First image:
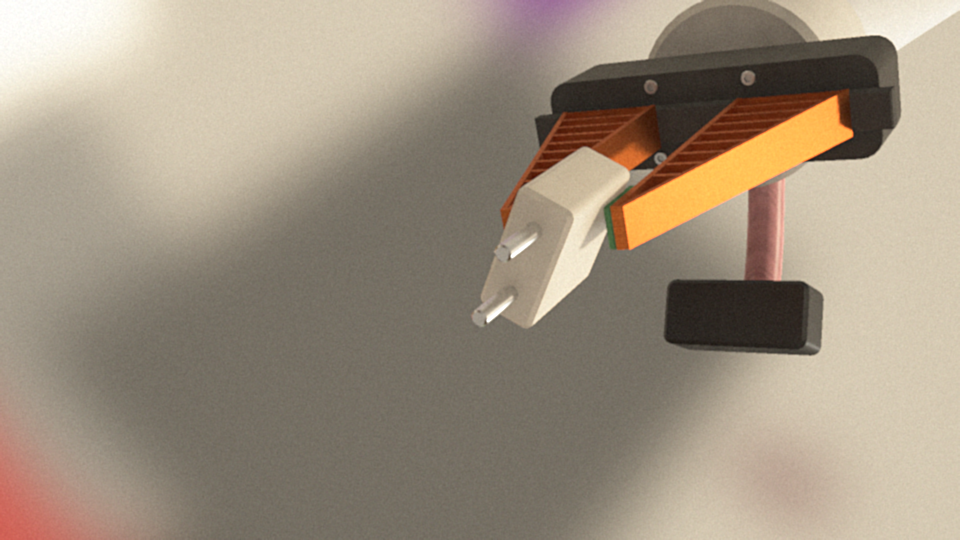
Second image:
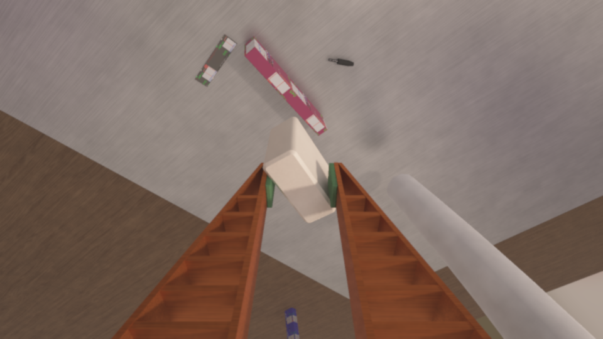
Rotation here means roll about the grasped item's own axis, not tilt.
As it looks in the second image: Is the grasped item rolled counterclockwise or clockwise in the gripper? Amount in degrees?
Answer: 31.4° counterclockwise
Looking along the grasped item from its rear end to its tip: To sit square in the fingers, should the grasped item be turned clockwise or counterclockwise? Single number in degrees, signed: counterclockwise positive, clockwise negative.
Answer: -31.4
